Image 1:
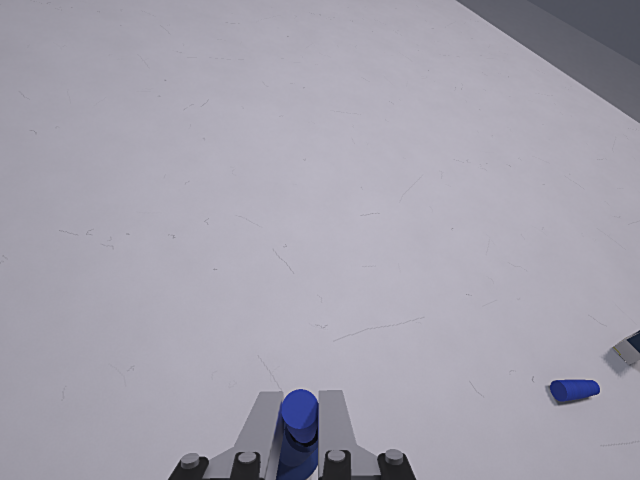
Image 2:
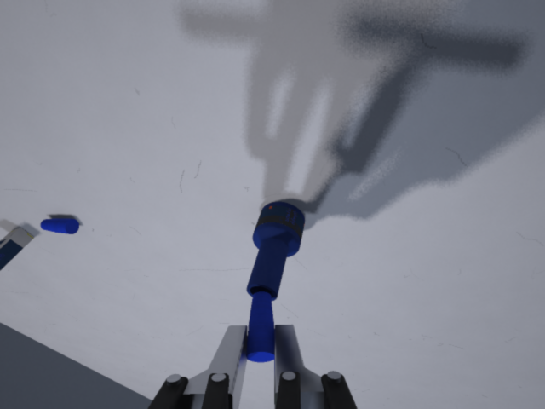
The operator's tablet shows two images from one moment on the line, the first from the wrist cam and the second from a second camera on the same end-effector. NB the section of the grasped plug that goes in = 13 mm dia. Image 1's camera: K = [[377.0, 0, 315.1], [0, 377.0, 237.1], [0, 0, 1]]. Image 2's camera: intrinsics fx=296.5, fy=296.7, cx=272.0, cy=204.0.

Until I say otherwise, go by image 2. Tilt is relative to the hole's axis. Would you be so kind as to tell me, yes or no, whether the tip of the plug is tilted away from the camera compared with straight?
Yes

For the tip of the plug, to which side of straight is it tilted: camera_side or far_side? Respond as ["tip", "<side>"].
["tip", "far_side"]

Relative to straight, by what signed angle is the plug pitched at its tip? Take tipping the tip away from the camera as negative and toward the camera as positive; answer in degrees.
-2°

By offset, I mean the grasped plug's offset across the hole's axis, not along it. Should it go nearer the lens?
No

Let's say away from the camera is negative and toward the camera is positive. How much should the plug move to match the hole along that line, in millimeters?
-0.9 mm

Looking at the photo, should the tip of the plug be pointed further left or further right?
It should be pointed further right.

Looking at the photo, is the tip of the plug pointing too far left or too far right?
It's pointing too far left.

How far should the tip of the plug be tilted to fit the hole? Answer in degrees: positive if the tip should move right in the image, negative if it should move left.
+13°
